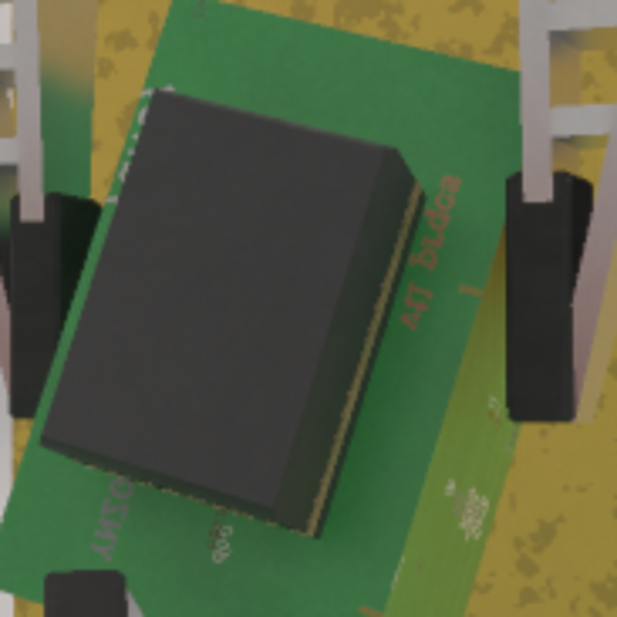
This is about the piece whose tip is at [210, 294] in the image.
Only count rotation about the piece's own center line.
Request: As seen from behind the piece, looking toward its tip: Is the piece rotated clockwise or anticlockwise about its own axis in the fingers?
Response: anticlockwise

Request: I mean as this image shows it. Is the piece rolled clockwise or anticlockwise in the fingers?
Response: clockwise
